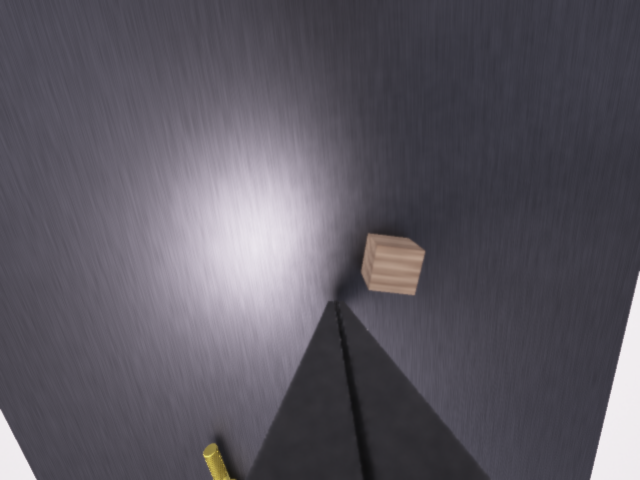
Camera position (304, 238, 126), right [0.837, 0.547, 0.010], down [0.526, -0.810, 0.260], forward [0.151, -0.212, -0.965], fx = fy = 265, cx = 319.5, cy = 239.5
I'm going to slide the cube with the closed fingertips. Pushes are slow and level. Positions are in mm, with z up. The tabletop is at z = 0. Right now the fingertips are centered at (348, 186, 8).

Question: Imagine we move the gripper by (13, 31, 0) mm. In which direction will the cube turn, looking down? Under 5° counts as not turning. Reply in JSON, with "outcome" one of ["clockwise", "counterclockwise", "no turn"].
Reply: {"outcome": "counterclockwise"}
